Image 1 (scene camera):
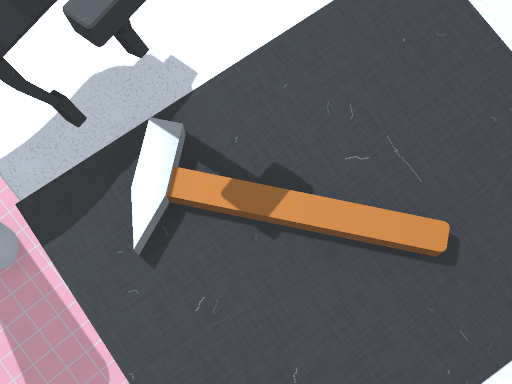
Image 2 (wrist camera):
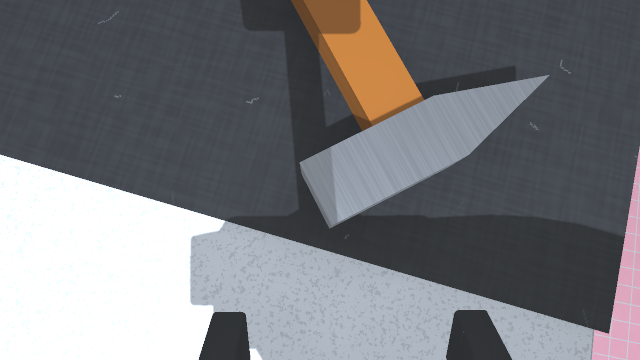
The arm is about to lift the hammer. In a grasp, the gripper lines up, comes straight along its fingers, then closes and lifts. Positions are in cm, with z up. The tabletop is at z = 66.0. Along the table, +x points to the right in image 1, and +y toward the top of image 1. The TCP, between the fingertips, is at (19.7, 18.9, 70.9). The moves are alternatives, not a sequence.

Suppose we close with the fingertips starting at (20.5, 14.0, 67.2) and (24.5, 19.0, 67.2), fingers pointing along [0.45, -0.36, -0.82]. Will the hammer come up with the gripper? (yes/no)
no

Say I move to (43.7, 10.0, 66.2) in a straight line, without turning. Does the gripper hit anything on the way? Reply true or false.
true

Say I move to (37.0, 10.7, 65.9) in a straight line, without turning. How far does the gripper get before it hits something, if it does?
About 6.3 cm

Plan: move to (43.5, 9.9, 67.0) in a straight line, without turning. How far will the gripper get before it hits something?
About 15.1 cm
